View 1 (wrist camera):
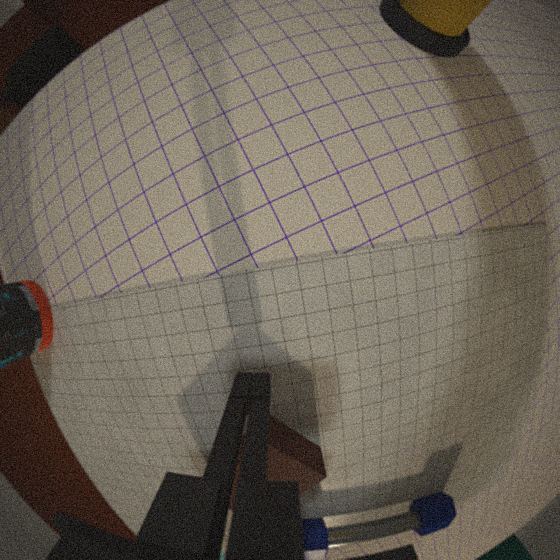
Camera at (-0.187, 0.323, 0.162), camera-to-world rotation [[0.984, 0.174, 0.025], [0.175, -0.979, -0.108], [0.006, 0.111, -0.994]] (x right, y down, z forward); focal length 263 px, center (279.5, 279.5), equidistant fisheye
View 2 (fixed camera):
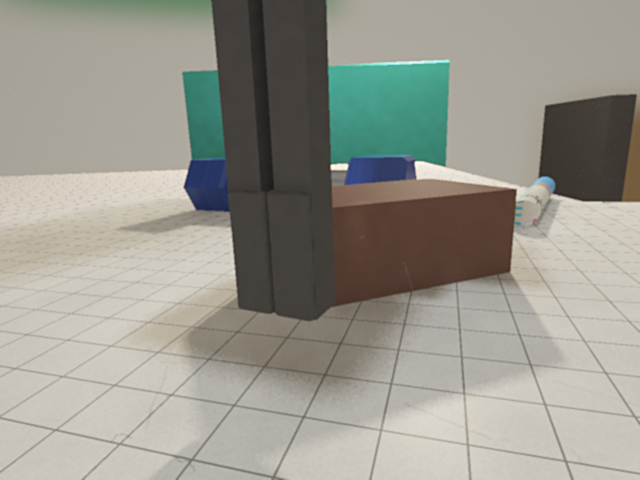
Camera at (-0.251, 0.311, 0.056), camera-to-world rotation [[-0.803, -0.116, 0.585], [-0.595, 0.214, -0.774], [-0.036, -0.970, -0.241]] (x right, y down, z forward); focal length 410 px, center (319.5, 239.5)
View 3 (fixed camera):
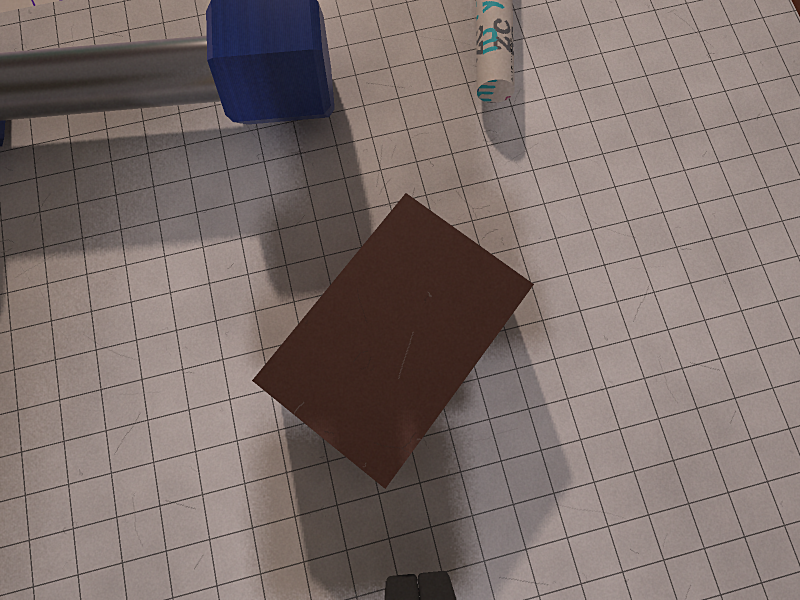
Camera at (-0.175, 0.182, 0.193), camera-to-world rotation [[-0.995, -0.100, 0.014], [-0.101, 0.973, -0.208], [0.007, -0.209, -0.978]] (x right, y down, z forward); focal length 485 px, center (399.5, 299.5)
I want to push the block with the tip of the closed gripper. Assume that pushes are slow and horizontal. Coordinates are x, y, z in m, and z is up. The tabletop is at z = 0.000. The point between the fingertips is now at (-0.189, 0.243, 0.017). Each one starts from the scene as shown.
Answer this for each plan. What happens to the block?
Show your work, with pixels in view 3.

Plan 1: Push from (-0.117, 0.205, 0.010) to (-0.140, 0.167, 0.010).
Center of mass: (396, 338)
Path: (228, 450) to (307, 353)
Looking along the push, its line passes 0.024 m left of the center of mass.
Pushing on the left turns it clockwise.
Answer: It slides, and turns clockwise by about 15° (seen from above).

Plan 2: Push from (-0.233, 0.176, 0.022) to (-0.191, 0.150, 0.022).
Center of mass: (396, 338)
Path: (564, 402) to (449, 317)
Looking along the push, its line passes 0.017 m right of the center of mass.
Pushing on the right turns it counterclockwise.
Answer: It slides, and turns counterclockwise by about 20° (seen from above).

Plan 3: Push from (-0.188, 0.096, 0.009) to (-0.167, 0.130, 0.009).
Center of mass: (396, 338)
Path: (449, 191) to (390, 264)
Looking along the push, its line passes 0.020 m right of the center of mass.
Pushing on the right turns it counterclockwise.
Answer: It slides, and turns counterclockwise by about 20° (seen from above).

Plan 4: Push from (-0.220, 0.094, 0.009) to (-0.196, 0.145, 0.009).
Center of mass: (396, 338)
Path: (529, 192) to (459, 311)
Looking along the push, its line passes 0.015 m left of the center of mass.
Pushing on the left turns it clockwise.
Answer: It slides, and turns clockwise by about 10° (seen from above).

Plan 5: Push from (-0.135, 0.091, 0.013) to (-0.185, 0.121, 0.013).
Center of mass: (396, 338)
Path: (321, 161) to (438, 246)
Looking along the push, its line passes 0.039 m left of the center of mass.
Pushing on the left turns it clockwise.
Answer: It slides, and turns clockwise by about 25° (seen from above).

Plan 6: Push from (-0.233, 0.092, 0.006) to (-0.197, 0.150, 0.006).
Center of mass: (396, 338)
Path: (558, 195) to (461, 325)
Looking along the push, its line passes 0.016 m left of the center of mass.
Pushing on the left turns it clockwise.
Answer: It slides, and turns clockwise by about 15° (seen from above).
